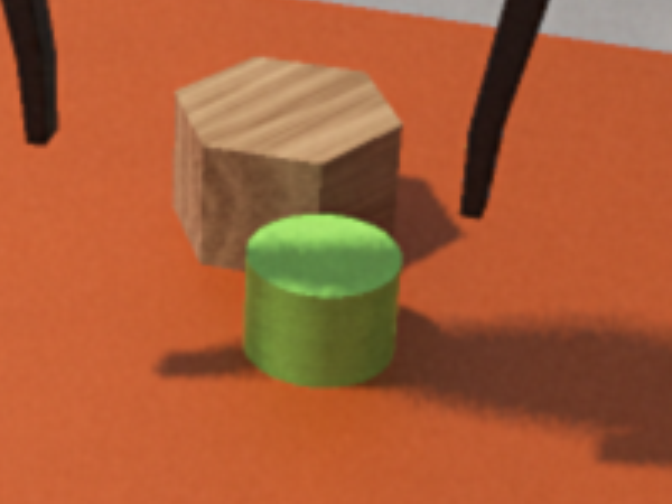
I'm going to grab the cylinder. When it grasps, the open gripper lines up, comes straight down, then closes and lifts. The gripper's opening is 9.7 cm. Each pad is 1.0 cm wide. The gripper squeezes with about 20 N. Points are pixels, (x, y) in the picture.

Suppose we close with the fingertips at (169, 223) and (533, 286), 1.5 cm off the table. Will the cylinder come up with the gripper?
No
